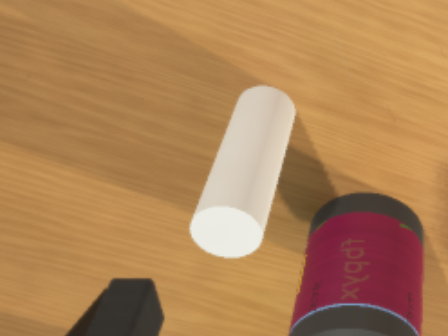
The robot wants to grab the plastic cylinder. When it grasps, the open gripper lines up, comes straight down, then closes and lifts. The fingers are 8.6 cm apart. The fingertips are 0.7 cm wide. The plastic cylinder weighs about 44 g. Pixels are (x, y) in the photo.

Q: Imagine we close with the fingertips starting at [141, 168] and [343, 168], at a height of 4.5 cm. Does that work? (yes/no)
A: yes
